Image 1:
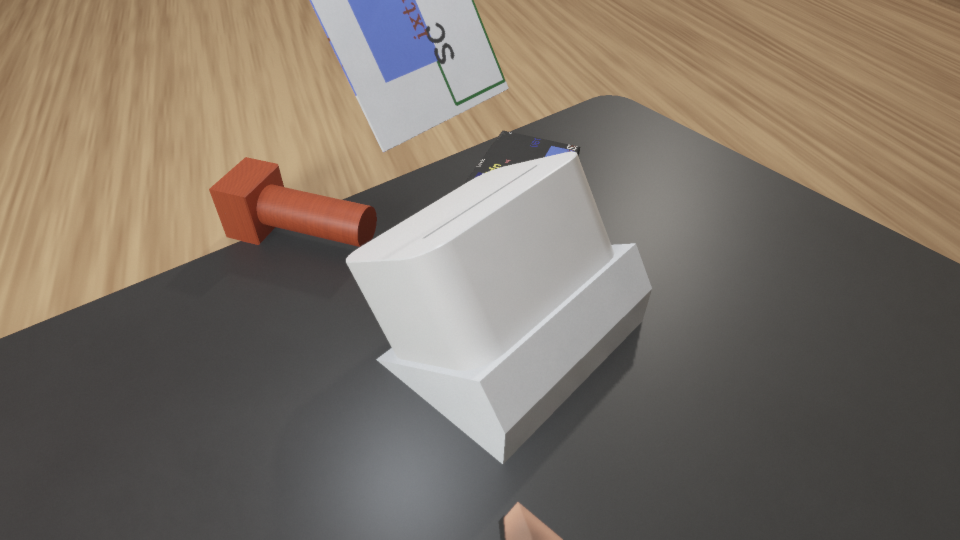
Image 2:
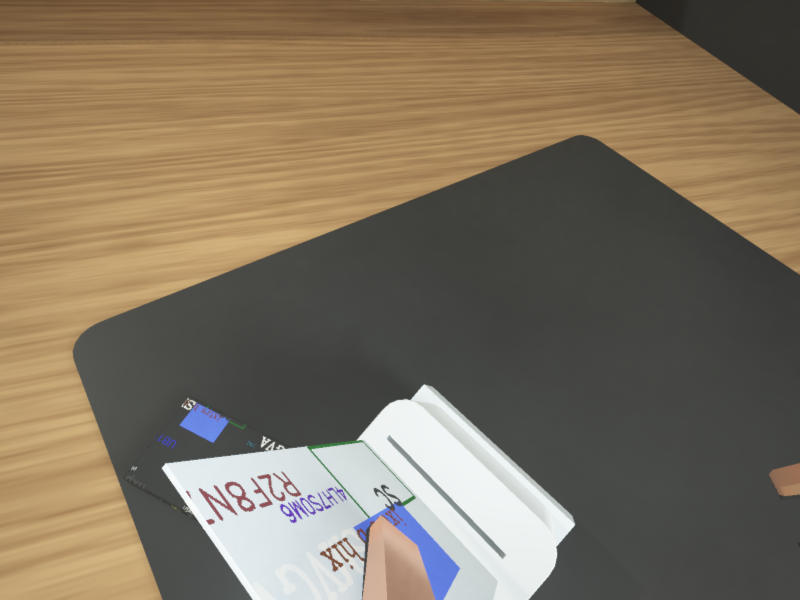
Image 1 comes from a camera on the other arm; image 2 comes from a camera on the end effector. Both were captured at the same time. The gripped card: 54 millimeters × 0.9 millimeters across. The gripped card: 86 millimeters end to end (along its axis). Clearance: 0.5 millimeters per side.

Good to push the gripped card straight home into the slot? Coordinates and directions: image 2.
Yes. It's lined up and straight, so slide it straight in.
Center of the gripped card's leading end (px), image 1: (450, 118)
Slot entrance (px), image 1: (485, 198)
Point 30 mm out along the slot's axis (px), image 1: (446, 110)
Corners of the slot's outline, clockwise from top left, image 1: (422, 237), (535, 165), (539, 164), (425, 237)
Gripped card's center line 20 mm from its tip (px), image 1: (423, 54)
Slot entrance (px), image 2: (442, 493)
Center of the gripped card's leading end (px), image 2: (425, 506)
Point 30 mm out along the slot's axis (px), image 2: (422, 508)
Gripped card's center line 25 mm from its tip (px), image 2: (402, 523)
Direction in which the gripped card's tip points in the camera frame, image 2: [0.29, 0.25, 0.93]
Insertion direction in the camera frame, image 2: [0.29, 0.25, 0.93]
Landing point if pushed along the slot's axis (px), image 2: (443, 492)
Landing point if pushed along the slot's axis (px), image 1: (485, 198)
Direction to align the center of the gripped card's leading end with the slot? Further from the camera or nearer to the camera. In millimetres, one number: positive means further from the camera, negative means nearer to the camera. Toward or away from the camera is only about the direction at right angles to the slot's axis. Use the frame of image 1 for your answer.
0.2
